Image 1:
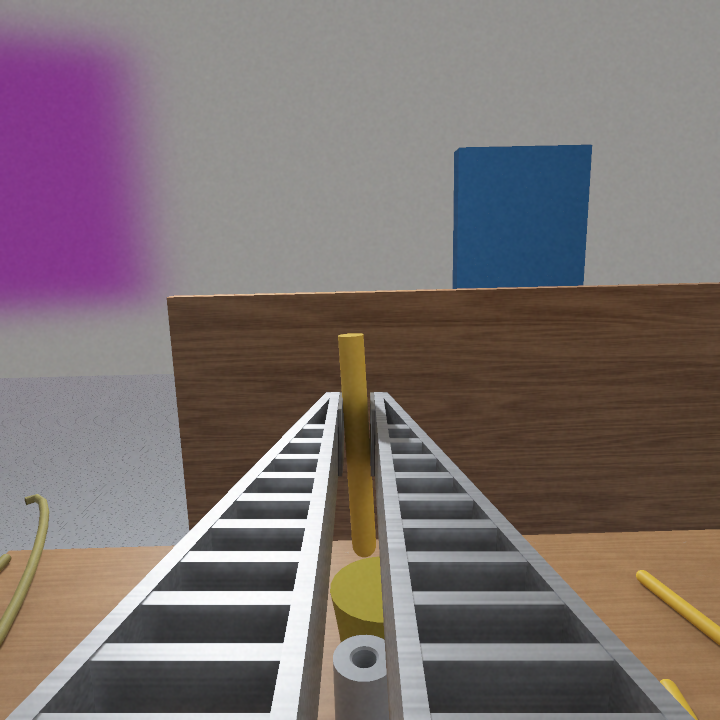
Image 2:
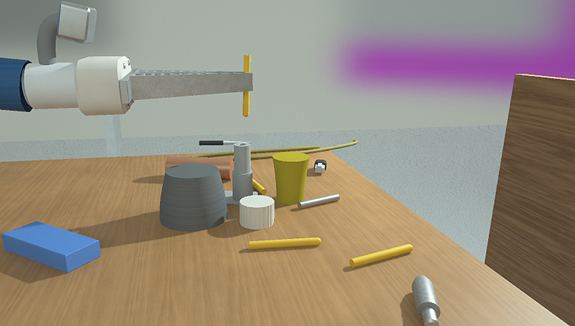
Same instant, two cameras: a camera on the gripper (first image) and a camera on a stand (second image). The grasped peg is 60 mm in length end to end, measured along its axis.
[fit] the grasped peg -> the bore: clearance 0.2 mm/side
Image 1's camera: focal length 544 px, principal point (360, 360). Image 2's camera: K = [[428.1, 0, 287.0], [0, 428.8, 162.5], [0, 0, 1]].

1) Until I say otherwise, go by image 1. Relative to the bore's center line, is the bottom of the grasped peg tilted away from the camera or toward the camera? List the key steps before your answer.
If it were straight, the grasped peg would be seen about 58° from end-on
It's seen about 60° from end-on
Its rear end leans 60 - 58 = 2° away from the camera, so its bottom points toward the camera
Answer: toward
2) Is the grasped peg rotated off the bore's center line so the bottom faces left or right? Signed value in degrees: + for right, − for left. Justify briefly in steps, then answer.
Bottom at (364, 555)
50 mm back along its center line: (353, 373)
If it were straight, that would be at (360, 374)
The difference has a component of 7.5 px left
At about 3.98 px/mm, that's 7.5 / 3.98 = 1.9 mm
Its rear end leans asin(1.9 / 50) = 2° that way, so its bottom points right
Answer: 2
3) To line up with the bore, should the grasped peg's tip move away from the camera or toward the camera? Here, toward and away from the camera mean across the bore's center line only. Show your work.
Image 1: bottom at (364, 555), bore at (364, 656)
Image 2: bottom at (245, 116), bore at (242, 144)
Let g be the gap along the axis, d the offset away from image 1's camera, and s the offset to the right in image 1
s ≈ 0.8 mm
In image 1 it looks 23.9 mm out along the axis: 0.76 g + 0.65 d = 23.9
In image 2 it looks 4.0 mm across the axis (right is positive): 0.99 d + 0.13 s = 4.0
Solving: g = 28.1 mm, d = 3.9 mm
Answer: toward
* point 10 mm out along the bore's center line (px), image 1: (363, 624)
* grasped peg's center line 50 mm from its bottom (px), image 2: (246, 65)
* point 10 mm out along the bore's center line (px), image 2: (242, 134)
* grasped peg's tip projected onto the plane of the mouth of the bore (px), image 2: (246, 144)
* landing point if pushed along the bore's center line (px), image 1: (367, 646)
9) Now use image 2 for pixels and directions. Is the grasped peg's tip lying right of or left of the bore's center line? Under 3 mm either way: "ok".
right
